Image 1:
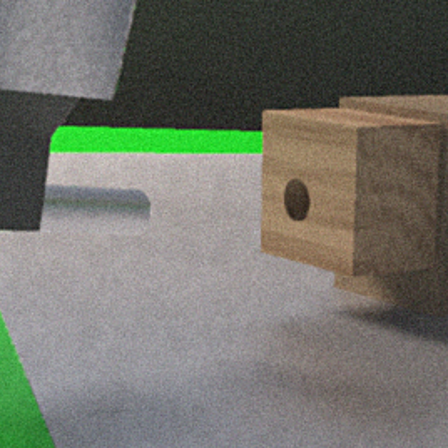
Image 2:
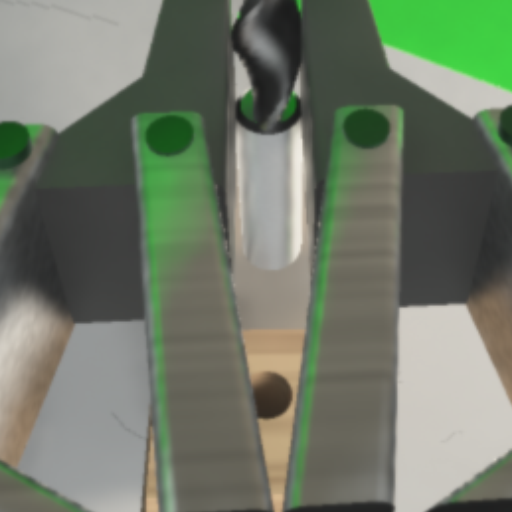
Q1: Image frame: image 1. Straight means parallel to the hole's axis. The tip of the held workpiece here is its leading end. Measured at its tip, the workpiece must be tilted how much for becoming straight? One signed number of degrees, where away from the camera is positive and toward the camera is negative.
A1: -5°
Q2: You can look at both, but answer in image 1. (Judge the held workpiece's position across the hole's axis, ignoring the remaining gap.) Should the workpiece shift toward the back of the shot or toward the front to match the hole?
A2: Toward the back
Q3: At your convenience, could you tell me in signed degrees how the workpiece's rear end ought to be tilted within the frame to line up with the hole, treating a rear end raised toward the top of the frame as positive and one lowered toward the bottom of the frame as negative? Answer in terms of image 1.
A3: -5°
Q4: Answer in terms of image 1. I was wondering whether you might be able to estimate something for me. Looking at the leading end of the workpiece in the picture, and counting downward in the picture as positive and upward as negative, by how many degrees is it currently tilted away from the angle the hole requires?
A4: +5°
